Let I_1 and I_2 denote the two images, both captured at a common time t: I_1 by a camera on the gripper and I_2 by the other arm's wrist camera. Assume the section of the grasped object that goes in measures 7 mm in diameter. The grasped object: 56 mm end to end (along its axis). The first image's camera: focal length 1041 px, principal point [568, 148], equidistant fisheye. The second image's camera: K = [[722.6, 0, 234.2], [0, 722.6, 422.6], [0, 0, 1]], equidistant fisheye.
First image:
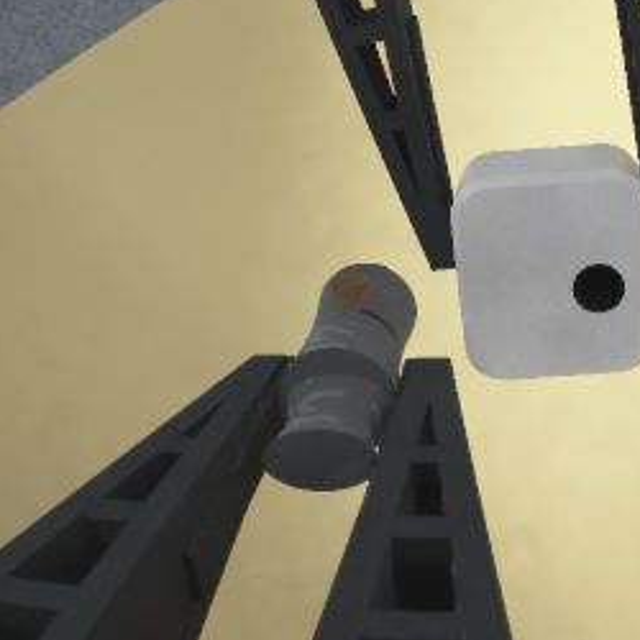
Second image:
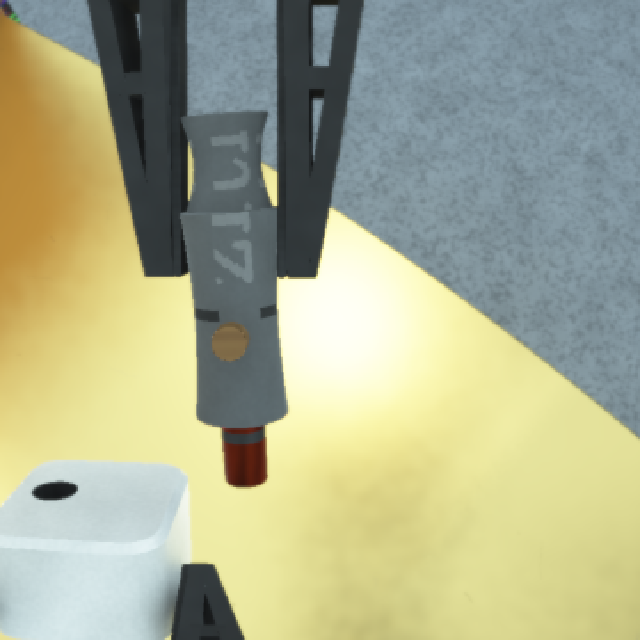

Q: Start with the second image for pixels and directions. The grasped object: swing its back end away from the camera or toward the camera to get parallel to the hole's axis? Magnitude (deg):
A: 0.6° away

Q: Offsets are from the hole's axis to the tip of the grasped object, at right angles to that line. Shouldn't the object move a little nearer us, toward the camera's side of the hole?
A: No

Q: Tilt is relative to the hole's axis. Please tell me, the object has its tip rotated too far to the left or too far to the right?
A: Too far to the right.

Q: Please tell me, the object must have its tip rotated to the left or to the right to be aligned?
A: To the left.

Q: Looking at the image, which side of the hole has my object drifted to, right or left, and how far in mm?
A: Right, 32.4 mm

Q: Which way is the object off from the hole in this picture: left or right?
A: right
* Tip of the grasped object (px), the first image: [376, 284]
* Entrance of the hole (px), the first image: [598, 288]
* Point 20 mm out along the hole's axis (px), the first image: [605, 339]
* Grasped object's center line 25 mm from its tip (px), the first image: [355, 346]
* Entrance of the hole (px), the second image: [54, 490]
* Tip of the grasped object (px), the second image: [246, 479]
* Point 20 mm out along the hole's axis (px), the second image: [44, 381]
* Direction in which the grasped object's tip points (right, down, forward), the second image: [0.06, 0.94, 0.34]
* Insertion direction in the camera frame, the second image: [0.01, 0.95, 0.32]
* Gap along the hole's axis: 5.7 mm
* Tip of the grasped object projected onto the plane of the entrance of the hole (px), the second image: [246, 511]
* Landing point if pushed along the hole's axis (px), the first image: [381, 271]

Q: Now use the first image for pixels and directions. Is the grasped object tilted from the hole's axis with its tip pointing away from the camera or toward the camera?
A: Away
